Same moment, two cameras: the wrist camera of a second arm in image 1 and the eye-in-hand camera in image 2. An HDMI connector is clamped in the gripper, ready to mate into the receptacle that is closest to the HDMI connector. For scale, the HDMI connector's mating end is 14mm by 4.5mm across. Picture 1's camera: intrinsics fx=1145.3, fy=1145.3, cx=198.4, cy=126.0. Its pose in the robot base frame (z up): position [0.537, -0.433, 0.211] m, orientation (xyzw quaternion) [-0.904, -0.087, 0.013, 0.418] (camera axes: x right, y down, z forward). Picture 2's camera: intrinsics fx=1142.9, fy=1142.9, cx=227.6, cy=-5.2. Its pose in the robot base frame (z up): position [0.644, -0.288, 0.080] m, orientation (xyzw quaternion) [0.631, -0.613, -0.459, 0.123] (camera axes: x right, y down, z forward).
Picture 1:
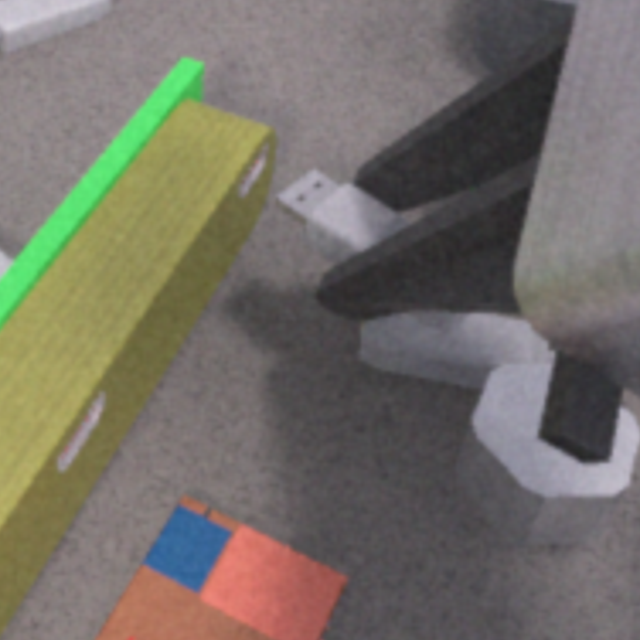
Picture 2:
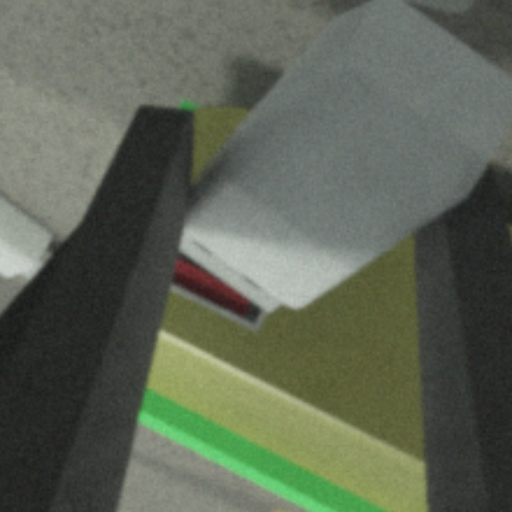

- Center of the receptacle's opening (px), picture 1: (253, 173)
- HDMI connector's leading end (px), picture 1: (292, 189)
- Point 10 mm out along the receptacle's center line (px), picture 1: (294, 187)
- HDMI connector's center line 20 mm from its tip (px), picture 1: (364, 237)
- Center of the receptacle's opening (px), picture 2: (207, 276)
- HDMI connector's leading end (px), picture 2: (224, 259)
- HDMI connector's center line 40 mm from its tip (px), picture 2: (394, 109)
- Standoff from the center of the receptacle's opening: 10.3 mm
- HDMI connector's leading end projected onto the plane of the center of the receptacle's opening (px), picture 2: (218, 293)
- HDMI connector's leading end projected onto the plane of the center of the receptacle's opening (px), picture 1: (250, 174)
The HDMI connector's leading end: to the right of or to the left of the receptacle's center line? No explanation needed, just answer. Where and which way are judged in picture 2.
Right
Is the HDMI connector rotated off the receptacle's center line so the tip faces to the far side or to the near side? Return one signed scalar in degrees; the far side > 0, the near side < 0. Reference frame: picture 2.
1
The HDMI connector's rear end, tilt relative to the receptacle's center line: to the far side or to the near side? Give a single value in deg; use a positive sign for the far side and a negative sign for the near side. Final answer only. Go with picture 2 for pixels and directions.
-1
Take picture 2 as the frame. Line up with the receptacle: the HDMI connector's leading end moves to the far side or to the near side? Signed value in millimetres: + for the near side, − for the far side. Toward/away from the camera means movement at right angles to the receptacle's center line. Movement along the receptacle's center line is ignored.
-1.8
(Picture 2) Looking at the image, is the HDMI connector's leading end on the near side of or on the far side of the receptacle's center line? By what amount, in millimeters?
Near side, 1.8 mm
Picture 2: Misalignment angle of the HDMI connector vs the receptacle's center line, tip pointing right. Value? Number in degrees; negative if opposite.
-16
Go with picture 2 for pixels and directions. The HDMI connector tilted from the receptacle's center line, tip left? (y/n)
Yes
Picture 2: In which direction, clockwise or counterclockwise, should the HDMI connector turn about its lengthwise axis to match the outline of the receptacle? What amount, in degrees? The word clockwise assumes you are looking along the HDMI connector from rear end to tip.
Counterclockwise, 3 deg
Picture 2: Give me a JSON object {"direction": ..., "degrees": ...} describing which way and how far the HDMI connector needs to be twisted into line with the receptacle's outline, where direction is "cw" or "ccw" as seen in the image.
{"direction": "ccw", "degrees": 3}
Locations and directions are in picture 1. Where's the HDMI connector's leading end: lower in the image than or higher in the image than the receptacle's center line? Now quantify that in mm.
Lower, 0.5 mm
